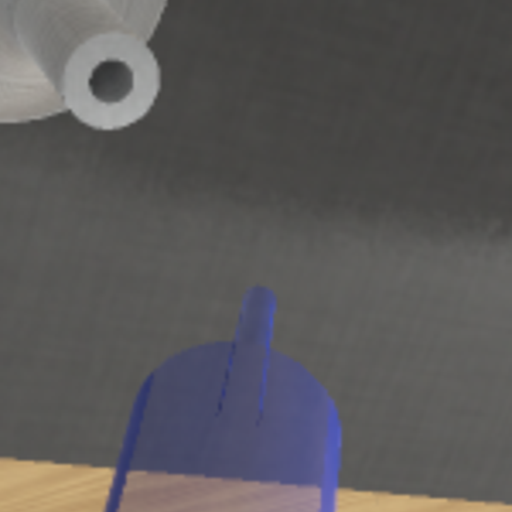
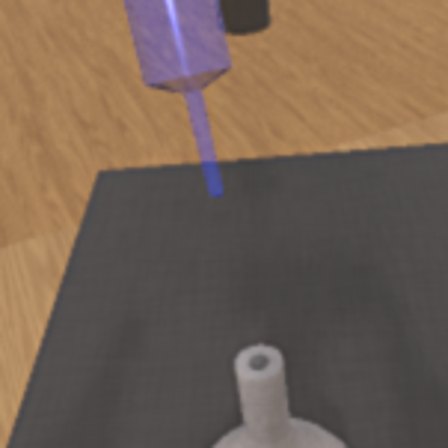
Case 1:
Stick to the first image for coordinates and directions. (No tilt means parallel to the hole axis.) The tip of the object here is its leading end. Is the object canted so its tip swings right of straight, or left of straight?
Right
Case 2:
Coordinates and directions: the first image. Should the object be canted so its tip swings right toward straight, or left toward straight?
Left
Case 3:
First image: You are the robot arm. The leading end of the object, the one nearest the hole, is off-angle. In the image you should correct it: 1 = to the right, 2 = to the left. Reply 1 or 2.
2
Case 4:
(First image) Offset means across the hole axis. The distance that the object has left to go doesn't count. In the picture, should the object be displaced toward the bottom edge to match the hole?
No
